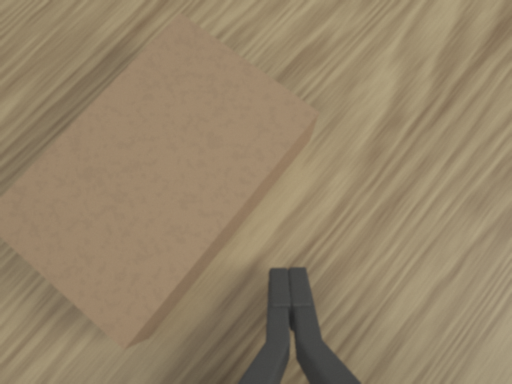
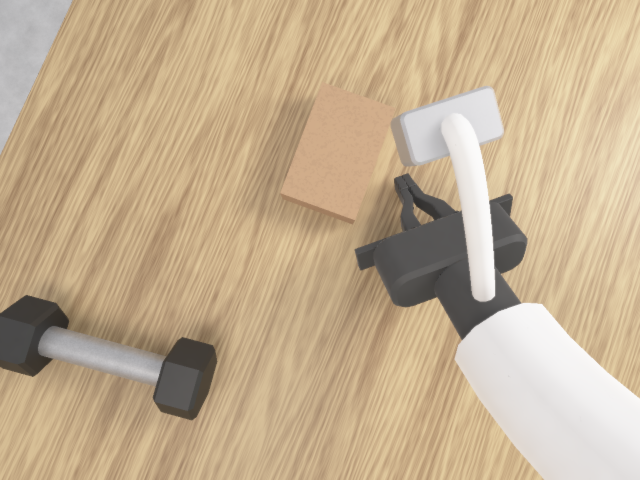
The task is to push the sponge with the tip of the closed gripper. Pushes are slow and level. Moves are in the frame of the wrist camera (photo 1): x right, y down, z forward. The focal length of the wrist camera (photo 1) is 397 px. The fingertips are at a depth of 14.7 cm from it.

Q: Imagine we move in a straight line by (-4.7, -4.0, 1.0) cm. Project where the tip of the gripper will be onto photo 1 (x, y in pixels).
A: (166, 175)

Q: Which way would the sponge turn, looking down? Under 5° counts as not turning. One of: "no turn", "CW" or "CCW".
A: no turn

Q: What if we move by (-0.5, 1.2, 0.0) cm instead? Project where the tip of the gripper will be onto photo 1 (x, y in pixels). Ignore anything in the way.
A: (275, 313)
